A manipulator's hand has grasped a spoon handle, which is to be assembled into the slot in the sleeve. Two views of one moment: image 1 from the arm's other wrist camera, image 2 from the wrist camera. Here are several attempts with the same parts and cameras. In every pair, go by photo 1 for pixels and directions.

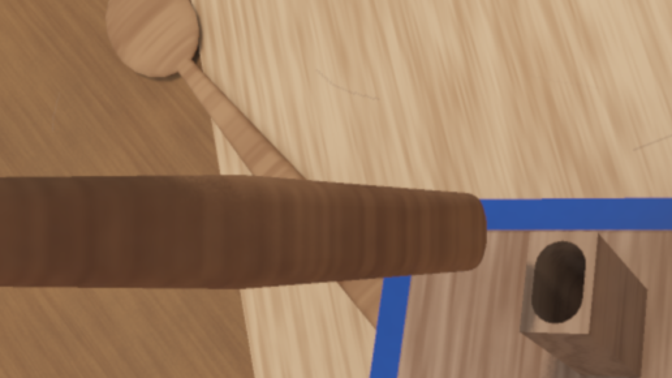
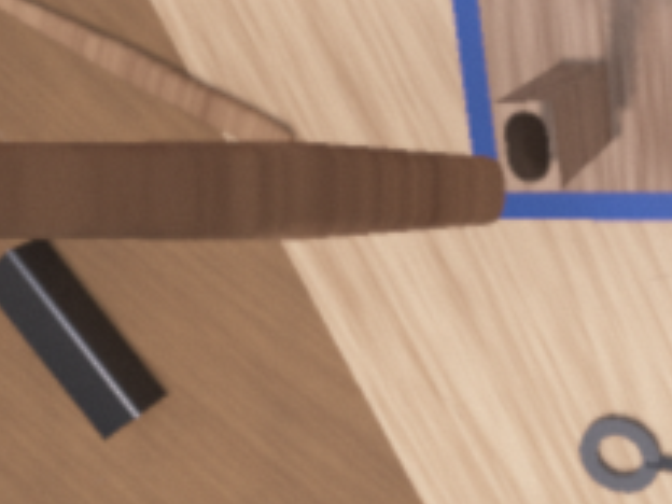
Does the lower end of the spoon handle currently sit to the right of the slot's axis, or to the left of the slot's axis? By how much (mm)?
Left, 4.5 mm
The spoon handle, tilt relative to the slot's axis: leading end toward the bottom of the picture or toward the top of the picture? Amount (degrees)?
Up, 18°
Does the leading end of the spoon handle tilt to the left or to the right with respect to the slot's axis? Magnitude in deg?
Right, 2°
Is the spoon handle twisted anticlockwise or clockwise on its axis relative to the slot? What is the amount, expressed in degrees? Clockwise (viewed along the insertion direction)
0°
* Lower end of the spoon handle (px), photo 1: (475, 231)

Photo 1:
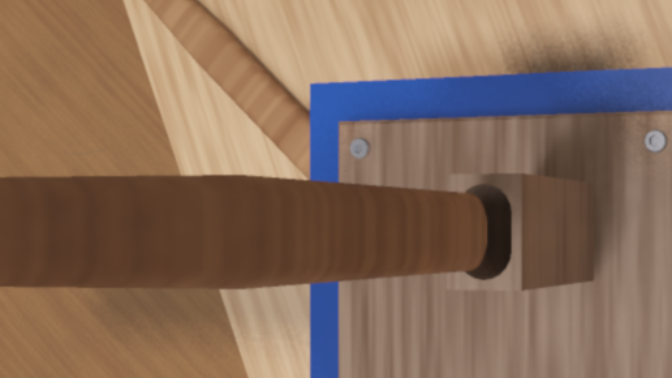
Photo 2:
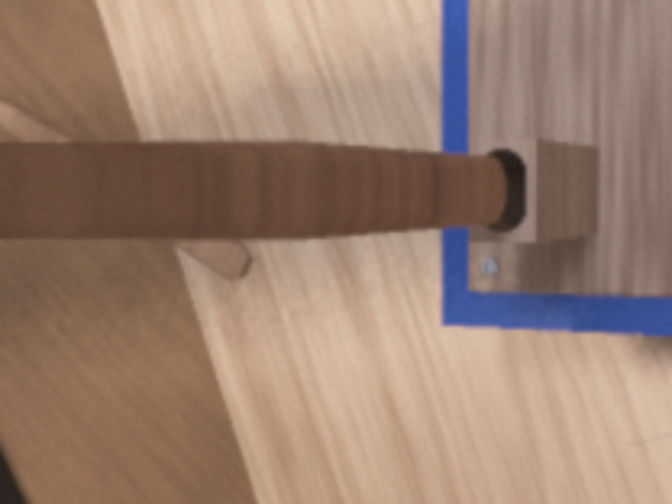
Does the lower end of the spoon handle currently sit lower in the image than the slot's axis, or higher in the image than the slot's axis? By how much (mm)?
0.0 mm
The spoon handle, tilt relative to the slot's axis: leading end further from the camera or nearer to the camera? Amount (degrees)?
0°
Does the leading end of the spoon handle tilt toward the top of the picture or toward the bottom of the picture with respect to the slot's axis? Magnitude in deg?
0°
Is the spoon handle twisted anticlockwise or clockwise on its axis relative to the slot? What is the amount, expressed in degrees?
0°
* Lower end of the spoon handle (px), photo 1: (475, 231)
